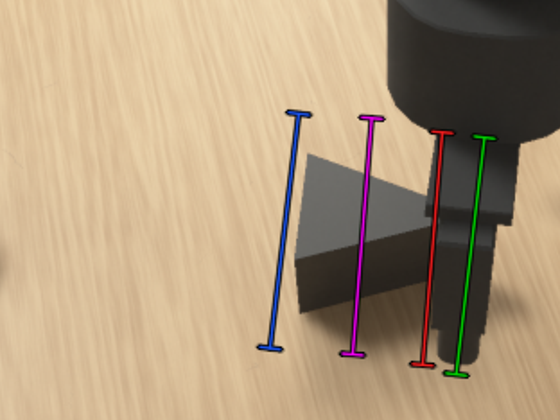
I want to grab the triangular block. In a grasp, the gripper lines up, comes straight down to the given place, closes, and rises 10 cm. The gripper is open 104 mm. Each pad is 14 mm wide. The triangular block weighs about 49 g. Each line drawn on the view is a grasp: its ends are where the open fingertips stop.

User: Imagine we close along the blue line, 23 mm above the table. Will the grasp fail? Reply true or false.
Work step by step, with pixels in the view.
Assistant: Open fingertips: (270, 348) and (298, 113)
Way in: clear.
The fingers overlap it by 13 mm from their tips.
They only catch its edge, so the first finger pushes it aside.
Answer: true
